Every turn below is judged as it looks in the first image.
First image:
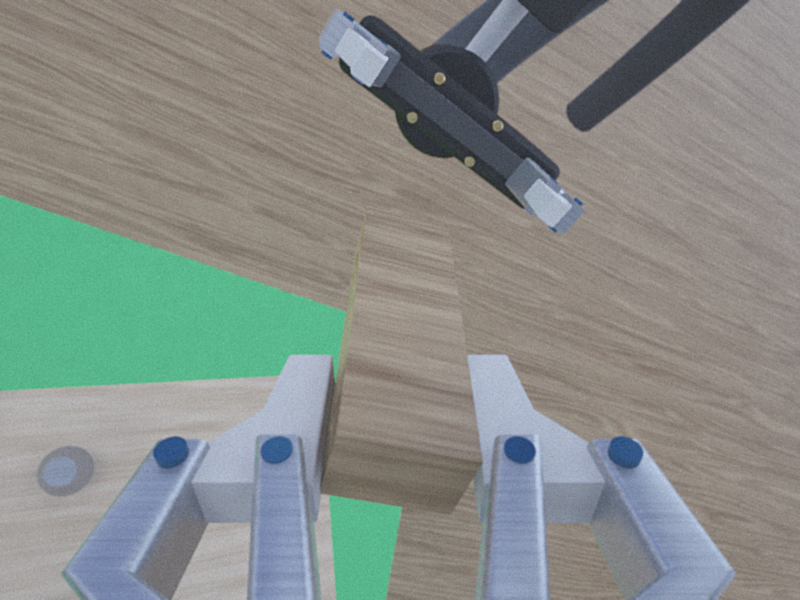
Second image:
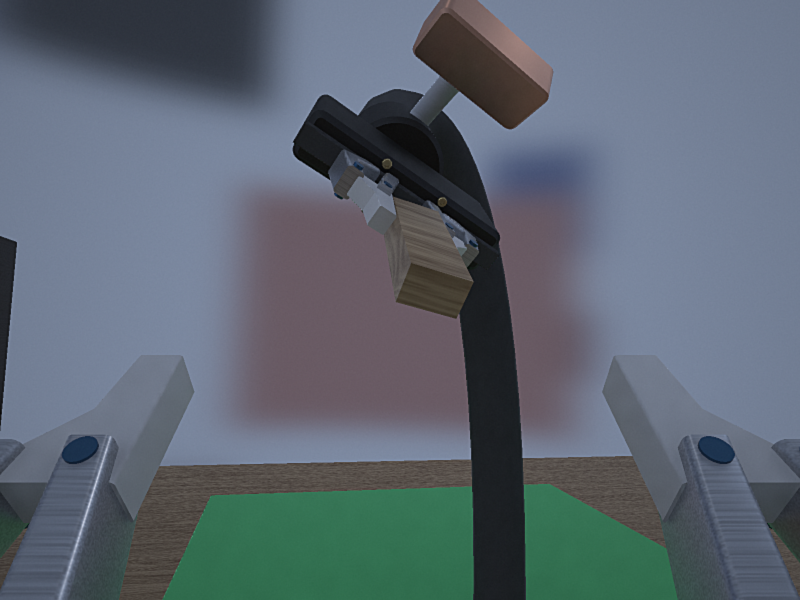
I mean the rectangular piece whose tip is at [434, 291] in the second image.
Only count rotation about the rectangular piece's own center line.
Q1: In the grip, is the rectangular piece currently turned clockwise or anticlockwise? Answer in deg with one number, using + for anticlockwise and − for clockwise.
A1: -15
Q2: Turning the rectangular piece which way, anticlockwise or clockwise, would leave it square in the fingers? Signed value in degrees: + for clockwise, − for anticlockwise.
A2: -15
